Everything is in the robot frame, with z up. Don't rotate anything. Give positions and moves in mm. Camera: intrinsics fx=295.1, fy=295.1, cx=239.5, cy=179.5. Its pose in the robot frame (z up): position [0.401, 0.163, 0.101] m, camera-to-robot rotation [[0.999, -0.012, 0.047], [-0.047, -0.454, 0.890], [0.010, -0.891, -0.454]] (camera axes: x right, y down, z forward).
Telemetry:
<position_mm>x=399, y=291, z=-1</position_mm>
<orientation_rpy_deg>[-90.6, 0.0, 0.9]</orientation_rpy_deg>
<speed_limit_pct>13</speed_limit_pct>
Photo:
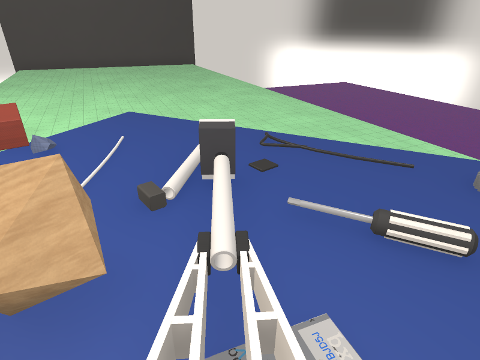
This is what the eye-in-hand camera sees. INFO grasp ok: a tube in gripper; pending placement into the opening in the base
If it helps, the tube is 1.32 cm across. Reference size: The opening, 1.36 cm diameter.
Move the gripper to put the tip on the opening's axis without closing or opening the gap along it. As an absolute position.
x=399, y=291, z=-1
